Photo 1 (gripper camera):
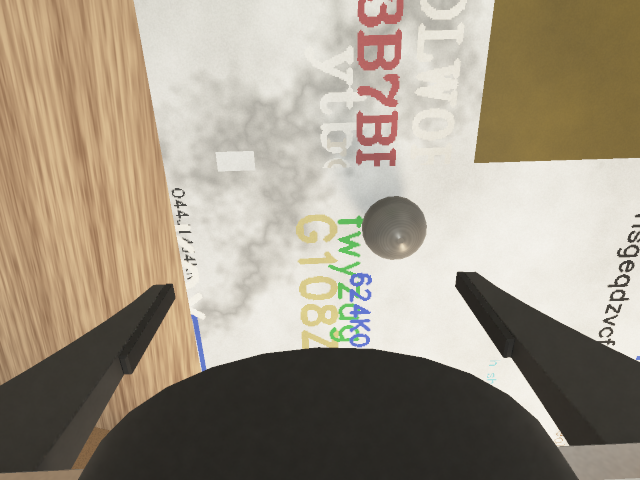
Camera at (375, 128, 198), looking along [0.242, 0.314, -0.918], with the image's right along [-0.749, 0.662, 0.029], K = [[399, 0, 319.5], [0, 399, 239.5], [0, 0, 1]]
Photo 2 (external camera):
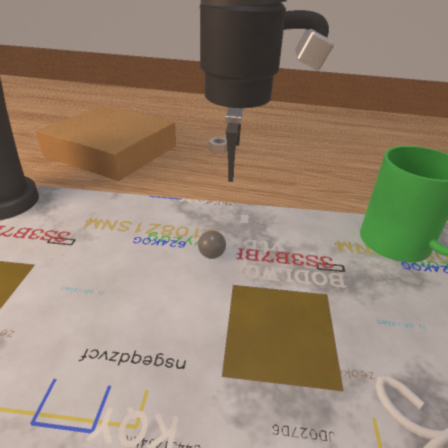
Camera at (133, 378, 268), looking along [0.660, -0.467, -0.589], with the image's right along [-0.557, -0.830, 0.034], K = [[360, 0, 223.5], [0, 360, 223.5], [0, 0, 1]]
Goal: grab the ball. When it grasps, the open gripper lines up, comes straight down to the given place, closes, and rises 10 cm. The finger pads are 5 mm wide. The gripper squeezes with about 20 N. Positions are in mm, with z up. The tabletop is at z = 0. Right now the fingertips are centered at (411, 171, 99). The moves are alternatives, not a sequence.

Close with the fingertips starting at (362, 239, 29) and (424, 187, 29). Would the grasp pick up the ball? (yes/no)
no

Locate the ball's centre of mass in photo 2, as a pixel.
(212, 244)

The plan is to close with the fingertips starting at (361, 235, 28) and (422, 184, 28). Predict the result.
It slips out of the fingers as they lift.
